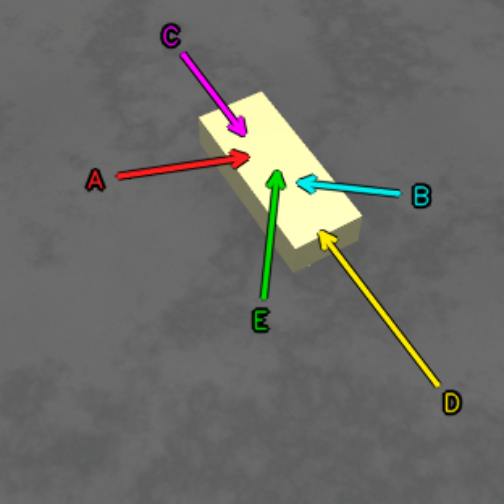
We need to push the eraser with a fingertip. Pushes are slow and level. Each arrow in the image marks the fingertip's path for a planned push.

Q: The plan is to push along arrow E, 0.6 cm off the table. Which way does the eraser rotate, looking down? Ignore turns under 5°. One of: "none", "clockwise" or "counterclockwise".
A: counterclockwise
